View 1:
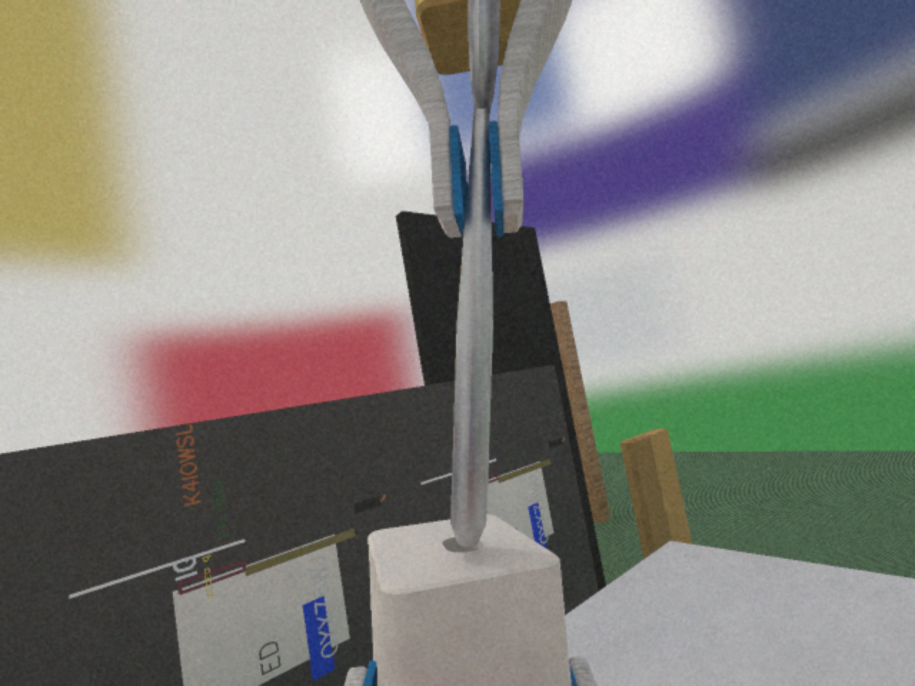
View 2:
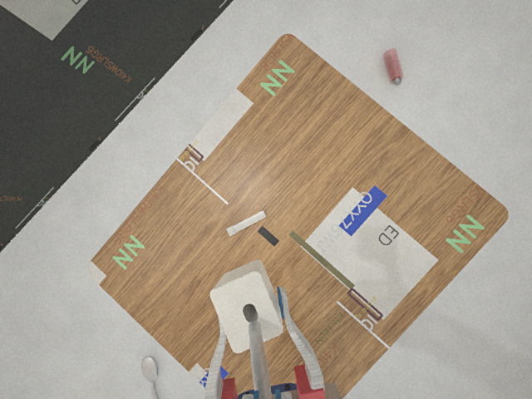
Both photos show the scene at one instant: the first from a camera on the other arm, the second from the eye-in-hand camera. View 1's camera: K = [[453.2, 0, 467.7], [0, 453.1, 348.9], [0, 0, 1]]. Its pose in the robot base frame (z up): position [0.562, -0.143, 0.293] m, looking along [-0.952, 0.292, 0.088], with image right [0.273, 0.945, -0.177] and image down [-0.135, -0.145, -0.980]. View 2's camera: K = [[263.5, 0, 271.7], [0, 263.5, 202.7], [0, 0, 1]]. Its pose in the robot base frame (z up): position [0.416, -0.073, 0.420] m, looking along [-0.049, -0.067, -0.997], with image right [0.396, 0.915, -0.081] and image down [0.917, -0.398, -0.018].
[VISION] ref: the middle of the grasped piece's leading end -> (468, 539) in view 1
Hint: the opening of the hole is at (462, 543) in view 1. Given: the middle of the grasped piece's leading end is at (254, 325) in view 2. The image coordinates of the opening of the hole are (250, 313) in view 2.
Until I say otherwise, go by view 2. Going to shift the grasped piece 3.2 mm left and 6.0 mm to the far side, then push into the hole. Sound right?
Not yet. That move goes the wrong way. Swing the grasped piece's back end 8 degrees left and 5 degrees to the near side, pivoting on its leading end. Twist it 21 degrees counterclockwise, as seen from its back end. Shift the grasped piece 3.2 mm left and 6.0 mm to the near side. Then push it straight in.
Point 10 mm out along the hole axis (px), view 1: (459, 495)
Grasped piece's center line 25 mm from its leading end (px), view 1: (472, 414)
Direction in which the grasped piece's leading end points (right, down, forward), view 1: [-0.03, 1.00, 0.00]
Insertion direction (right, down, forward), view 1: [0.07, 0.99, -0.12]
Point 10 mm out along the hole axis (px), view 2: (249, 319)
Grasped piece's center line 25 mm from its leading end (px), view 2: (257, 351)
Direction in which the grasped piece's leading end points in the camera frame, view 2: [-0.14, -0.04, 0.99]
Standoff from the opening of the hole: 2.6 mm
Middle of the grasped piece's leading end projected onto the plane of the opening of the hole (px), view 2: (254, 324)
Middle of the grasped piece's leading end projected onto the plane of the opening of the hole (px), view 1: (469, 553)
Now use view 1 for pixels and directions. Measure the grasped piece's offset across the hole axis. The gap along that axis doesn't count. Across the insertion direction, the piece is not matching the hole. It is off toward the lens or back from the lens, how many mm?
Toward the lens, 6.7 mm.
